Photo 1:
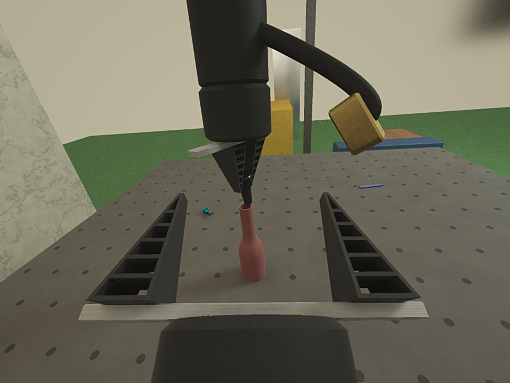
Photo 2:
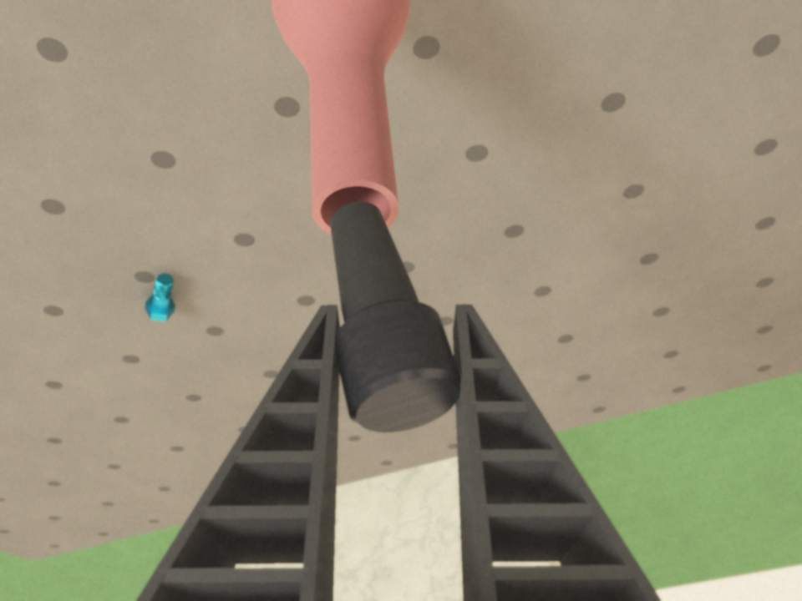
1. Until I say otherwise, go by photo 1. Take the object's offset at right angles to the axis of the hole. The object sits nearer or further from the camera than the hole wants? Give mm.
Nearer, 2.6 mm.
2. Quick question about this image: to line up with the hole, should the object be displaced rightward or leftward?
It should be displaced leftward.
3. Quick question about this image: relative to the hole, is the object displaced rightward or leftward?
It's displaced rightward.
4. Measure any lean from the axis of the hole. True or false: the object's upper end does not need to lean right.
false
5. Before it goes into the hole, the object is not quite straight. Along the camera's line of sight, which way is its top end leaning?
Toward the camera
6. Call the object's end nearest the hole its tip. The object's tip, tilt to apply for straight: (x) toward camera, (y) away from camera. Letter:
x
